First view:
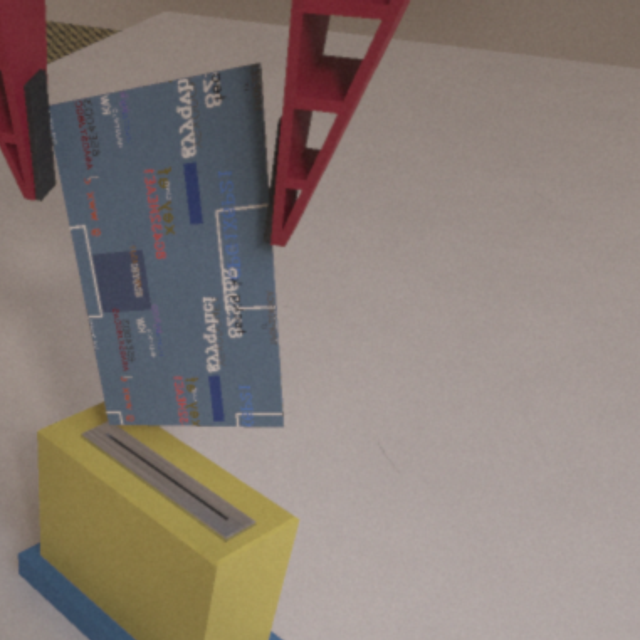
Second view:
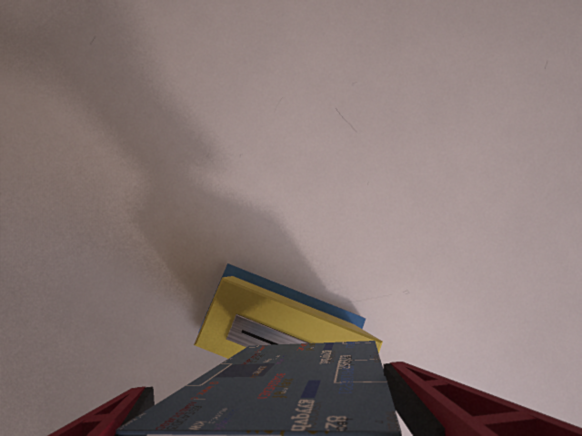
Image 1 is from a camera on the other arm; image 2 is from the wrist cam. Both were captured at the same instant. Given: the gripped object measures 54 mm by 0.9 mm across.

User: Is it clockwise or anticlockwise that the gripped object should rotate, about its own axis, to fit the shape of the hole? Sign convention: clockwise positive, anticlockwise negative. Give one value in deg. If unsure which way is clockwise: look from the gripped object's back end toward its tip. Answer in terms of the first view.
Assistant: +26
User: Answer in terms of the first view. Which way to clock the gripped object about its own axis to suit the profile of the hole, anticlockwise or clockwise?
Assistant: Clockwise
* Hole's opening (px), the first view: (163, 474)
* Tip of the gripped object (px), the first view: (192, 425)
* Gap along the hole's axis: 14.8 mm
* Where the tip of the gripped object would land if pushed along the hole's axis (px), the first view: (186, 467)
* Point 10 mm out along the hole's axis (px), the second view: (298, 358)
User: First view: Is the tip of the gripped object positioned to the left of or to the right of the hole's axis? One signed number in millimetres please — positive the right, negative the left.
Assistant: +6.8
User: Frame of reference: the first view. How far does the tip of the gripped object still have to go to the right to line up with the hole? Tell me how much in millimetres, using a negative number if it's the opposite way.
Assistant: -6.8
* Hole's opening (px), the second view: (296, 352)
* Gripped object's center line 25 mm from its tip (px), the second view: (300, 357)
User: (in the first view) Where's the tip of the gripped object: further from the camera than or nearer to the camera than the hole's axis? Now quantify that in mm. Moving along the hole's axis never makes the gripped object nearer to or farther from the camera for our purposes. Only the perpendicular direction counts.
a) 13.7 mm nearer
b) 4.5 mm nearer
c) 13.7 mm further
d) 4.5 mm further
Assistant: d
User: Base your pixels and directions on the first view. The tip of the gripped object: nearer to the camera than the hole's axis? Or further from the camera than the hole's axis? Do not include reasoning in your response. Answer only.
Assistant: Further
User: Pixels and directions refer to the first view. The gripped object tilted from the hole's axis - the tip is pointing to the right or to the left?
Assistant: Right
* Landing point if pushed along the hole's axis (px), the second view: (306, 337)
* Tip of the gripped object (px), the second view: (310, 344)
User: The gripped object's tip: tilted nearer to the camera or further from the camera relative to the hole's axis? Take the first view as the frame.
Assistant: Nearer
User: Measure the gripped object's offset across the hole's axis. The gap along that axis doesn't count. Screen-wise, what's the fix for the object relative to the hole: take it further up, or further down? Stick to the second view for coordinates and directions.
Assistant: Take it further down on the screen.
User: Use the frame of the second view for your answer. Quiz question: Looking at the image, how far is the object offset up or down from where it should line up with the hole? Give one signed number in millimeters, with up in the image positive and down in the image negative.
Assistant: +6.7 mm
